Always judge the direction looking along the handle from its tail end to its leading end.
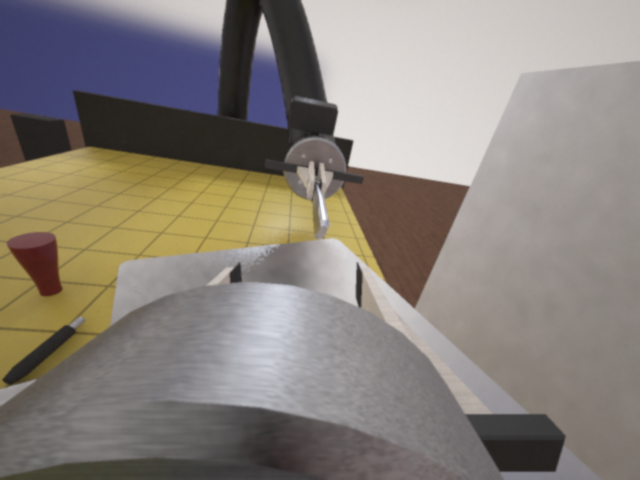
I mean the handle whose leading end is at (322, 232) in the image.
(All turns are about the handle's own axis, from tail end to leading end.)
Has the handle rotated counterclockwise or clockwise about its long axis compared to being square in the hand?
counterclockwise

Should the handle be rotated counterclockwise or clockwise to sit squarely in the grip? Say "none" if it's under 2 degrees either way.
clockwise
